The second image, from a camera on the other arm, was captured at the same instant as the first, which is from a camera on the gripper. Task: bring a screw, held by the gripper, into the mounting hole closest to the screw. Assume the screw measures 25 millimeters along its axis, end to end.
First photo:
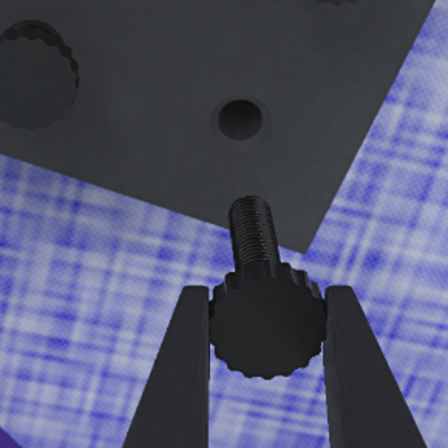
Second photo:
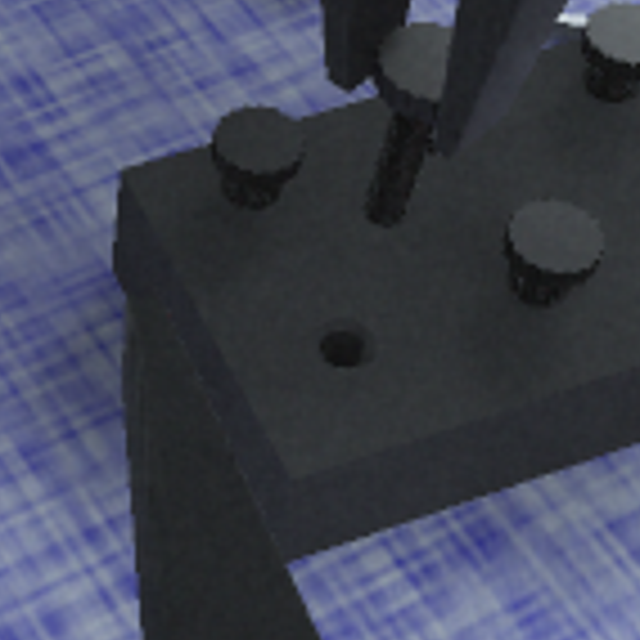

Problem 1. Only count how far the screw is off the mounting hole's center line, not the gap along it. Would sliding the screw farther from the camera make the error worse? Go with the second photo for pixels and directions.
Yes

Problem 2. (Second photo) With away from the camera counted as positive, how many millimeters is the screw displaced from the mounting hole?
1.2 mm

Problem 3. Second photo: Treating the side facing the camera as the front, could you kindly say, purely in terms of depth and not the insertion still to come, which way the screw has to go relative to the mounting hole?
Toward the front

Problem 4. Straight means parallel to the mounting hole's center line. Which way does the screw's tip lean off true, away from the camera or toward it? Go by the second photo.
Toward

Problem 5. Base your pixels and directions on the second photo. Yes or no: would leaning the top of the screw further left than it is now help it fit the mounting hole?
yes

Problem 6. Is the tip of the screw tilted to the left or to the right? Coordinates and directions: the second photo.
The tip is tilted to the left.

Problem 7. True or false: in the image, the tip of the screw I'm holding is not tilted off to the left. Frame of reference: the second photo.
False
